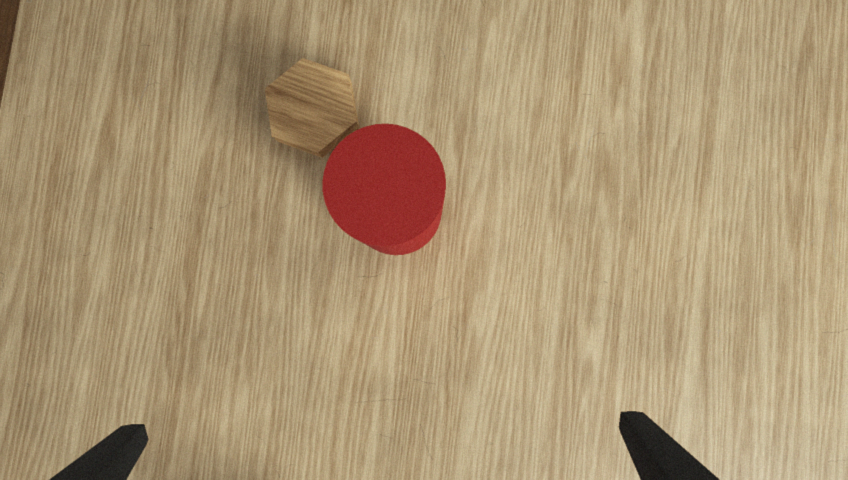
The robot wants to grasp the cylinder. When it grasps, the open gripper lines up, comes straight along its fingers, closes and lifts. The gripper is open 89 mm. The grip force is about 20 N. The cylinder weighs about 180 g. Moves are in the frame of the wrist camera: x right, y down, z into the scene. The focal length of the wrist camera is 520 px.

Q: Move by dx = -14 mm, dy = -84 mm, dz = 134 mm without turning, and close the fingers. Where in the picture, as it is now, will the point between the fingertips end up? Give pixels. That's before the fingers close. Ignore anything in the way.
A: [374, 129]

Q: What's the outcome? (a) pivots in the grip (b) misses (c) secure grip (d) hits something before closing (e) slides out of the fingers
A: e

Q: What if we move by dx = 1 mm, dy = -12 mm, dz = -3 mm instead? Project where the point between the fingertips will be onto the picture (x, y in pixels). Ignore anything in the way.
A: [385, 366]

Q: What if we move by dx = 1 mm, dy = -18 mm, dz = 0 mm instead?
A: [384, 329]

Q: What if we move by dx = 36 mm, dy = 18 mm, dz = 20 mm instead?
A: [547, 473]

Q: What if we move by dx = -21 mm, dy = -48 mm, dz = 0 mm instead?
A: [269, 169]

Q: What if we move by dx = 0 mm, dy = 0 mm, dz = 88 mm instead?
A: [401, 338]

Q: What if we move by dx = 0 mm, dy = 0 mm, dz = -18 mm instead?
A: [372, 467]
